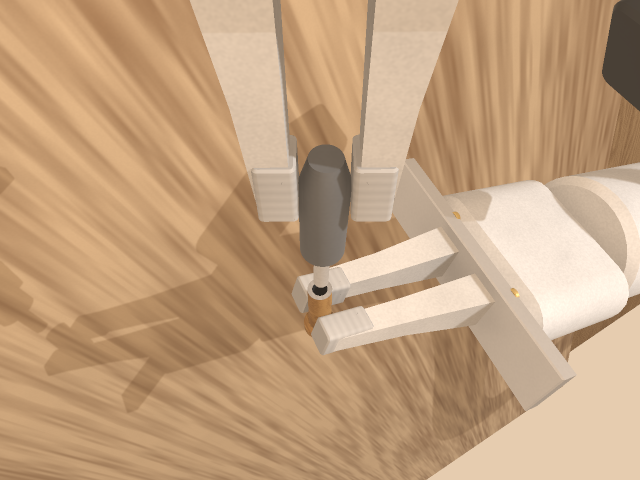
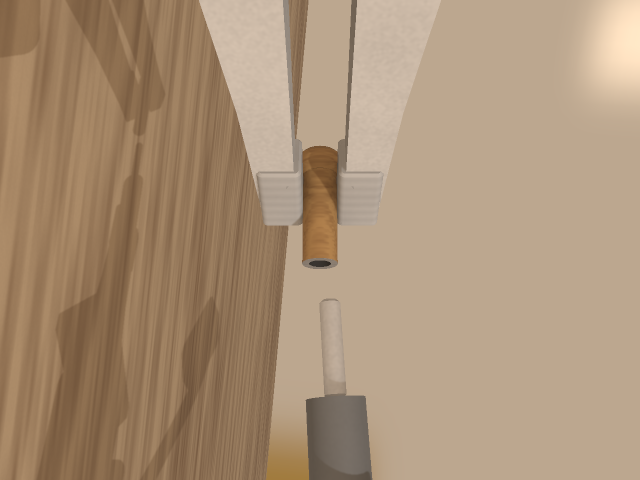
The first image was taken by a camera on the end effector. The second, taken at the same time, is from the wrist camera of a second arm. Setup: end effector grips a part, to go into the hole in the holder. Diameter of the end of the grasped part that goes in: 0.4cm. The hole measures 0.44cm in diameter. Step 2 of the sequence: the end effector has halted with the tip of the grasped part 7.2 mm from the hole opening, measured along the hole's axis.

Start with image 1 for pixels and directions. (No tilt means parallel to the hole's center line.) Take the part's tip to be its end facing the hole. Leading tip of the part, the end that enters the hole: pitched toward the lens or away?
Away
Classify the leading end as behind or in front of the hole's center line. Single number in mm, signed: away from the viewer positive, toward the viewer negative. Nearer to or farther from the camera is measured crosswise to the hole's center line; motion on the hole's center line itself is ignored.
-1.9
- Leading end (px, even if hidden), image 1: (320, 281)
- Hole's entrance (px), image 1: (319, 289)
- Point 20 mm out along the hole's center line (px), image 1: (319, 249)
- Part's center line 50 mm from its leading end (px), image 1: (326, 159)
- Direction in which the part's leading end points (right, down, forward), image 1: [-0.02, 0.52, 0.85]
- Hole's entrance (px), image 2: (320, 263)
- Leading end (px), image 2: (329, 300)
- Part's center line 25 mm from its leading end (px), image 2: (338, 439)
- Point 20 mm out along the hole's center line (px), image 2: (320, 368)
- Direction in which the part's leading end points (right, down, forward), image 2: [-0.05, -0.94, 0.35]
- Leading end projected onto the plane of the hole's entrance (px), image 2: (329, 264)
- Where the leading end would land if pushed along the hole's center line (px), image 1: (321, 294)
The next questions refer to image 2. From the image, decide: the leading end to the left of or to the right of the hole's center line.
Right
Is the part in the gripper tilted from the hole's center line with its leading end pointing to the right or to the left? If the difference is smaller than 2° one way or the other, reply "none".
Left
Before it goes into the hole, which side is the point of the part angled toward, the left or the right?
It's angled toward the left.
